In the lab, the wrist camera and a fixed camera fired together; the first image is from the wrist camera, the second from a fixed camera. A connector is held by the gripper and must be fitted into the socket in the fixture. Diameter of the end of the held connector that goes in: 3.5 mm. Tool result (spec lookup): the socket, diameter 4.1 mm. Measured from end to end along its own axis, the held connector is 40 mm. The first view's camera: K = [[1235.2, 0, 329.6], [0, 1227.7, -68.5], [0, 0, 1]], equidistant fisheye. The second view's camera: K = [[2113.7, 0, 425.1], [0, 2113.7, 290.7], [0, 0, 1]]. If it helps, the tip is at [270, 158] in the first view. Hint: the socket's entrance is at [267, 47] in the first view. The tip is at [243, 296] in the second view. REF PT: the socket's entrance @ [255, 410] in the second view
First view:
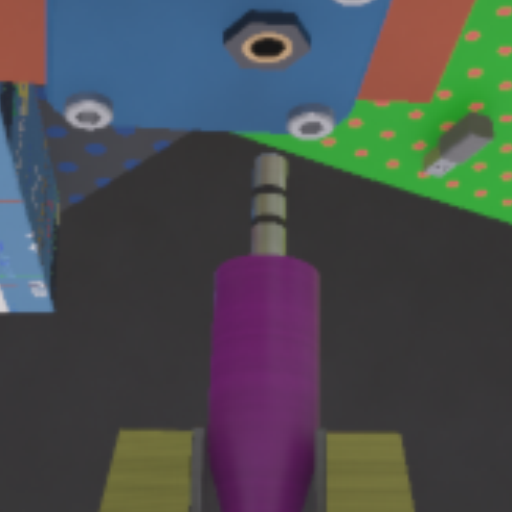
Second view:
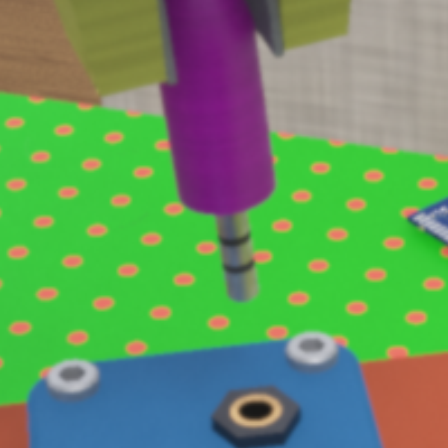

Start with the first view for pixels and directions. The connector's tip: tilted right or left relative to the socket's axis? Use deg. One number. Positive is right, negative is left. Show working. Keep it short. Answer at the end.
Tip at [270, 158]
30 mm back along its center line: [263, 426]
If it were straight, that would be at [285, 425]
The difference has a component of 22.2 px left
At about 10.65 px/mm, that's 22.2 / 10.65 = 2.1 mm
Its tail end leans asin(2.1 / 30) = 4° that way, so its tip points right
So: 4

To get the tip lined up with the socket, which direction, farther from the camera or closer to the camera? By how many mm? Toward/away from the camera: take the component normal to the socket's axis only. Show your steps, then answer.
The first view: tip at [270, 158], socket at [267, 47]
The second view: tip at [243, 296], socket at [255, 410]
Let g be the gap along the axis, d the offset away from the first view's camera, and s the offset to the right in the first view
s ≈ -0.3 mm
In the first view it looks 11.8 mm out along the axis: 0.81 g + 0.59 d = 11.8
In the second view it looks 12.5 mm out along the axis: 0.8 g - 0.59 d + 0.15 s = 12.5
Solving: g = 15.1 mm, d = -0.8 mm
So: 0.8 mm farther

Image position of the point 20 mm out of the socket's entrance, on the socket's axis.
[275, 200]

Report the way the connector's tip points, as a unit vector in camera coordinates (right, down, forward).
[0.00, -0.75, 0.66]

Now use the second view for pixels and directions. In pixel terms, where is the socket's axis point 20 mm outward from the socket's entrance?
[245, 261]

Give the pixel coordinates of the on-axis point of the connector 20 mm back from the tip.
[219, 139]

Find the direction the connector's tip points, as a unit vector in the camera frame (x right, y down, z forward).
[0.07, 0.81, 0.58]

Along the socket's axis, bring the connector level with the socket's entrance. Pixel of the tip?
[251, 407]

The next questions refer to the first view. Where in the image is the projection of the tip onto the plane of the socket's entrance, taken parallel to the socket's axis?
[264, 44]
